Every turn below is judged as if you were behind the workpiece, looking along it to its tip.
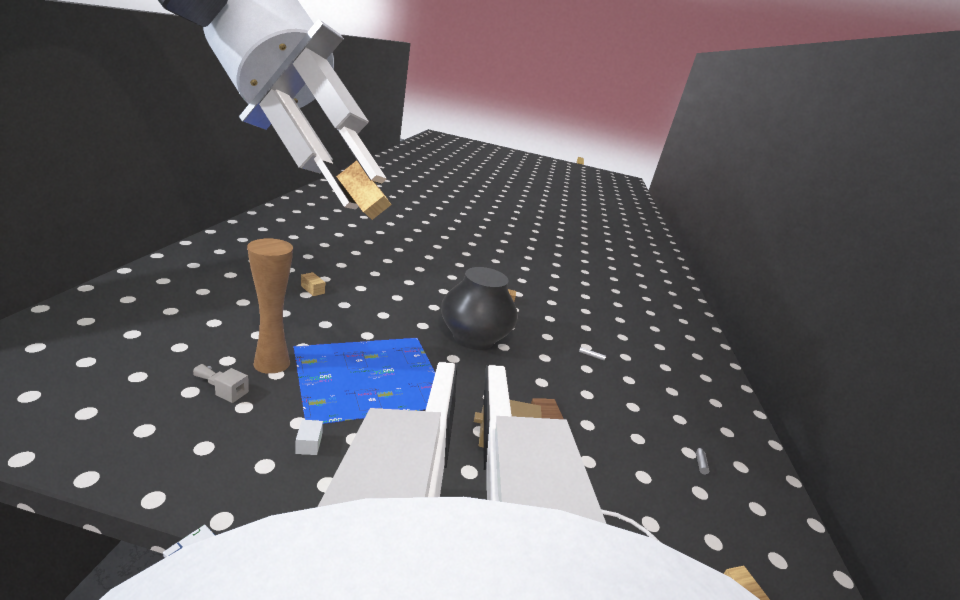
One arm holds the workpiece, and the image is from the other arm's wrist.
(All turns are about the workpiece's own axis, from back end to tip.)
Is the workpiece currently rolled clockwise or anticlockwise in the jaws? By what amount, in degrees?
19 deg anticlockwise
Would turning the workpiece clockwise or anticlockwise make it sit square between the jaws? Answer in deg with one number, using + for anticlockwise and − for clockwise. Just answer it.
-19
